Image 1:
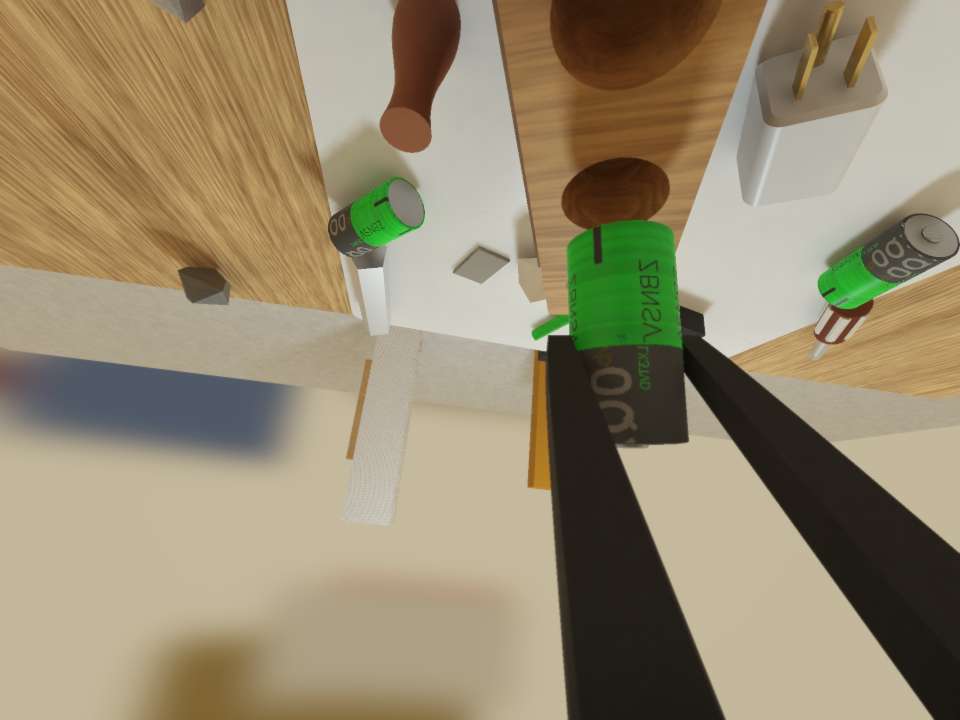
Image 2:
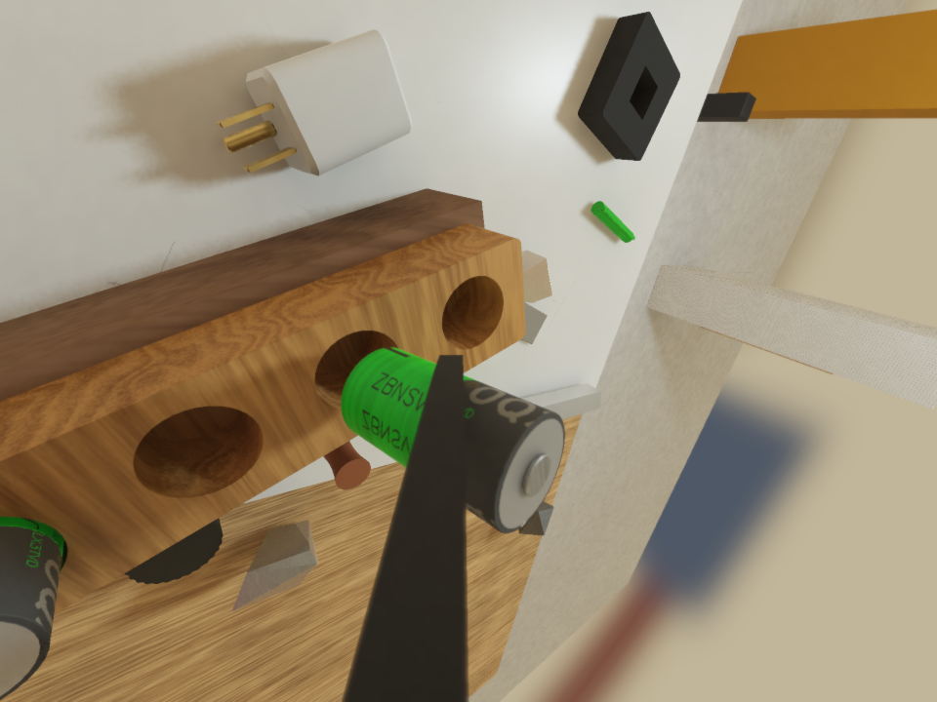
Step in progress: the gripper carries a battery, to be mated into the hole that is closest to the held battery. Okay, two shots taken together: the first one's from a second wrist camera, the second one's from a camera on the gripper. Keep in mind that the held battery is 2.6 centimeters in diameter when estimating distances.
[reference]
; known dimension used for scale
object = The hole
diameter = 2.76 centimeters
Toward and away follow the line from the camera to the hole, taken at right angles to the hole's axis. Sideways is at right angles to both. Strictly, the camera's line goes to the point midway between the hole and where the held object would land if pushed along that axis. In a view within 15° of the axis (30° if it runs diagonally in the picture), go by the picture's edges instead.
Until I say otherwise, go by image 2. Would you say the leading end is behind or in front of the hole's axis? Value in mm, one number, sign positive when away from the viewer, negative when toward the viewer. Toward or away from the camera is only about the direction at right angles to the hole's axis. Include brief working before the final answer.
Image 2: leading end at (381, 391), hole at (360, 372)
Image 1: leading end at (618, 243), hole at (613, 199)
Let g be the gap along the axis, d the offset away from image 2's camera, and s the offset to the right in image 2
s ≈ 0.5 mm
In image 2 it looks 7.9 mm out along the axis: 0.6 g + 0.8 d = 7.9
In image 1 it looks 0.9 mm across the axis (right is positive): -0.97 d + 0.23 s = 0.9
Solving: g = 14.2 mm, d = -0.8 mm
Final answer: -0.8
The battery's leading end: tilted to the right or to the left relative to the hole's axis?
Left
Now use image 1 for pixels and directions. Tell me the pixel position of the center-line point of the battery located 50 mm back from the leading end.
(628, 441)
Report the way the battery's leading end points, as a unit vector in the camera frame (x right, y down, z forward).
[0.00, -0.99, 0.14]
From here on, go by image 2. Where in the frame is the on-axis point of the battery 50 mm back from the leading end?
(534, 473)
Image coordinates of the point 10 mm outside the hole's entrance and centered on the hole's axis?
(375, 387)
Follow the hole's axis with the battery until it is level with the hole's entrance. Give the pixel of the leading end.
(360, 369)
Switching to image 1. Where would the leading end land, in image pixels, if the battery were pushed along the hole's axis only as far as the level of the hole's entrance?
(617, 199)
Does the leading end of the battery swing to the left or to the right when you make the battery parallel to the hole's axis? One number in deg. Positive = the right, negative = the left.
+1
